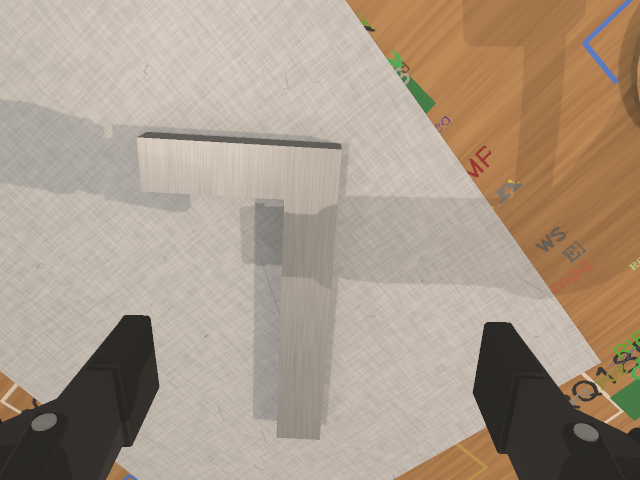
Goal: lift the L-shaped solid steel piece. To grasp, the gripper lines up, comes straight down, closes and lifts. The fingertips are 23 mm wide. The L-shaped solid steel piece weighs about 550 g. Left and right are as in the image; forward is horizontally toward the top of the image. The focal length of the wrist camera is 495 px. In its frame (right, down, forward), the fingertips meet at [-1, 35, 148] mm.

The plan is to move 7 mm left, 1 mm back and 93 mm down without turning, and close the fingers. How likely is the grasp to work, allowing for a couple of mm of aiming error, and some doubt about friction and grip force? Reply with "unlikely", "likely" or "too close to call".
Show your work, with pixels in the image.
Open fingertips: [202, 236] and [405, 240]
Their height above the table: 9 mm
Way in: clear.
The fingers overlap it by 4 mm from their tips.
Width at the pads: 24 mm
Once gripped, the pads press on it head-on.
Weight: about 550 g
Center of mass: [282, 269], 22 mm horizontally from the middle of where it's gripped
The pads can hold that.
Answer: likely

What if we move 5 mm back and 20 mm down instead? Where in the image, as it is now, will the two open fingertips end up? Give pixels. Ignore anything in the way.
[176, 330] and [458, 335]

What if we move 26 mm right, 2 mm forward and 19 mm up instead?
[233, 390] and [601, 397]

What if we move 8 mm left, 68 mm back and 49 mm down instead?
[192, 415] and [410, 419]
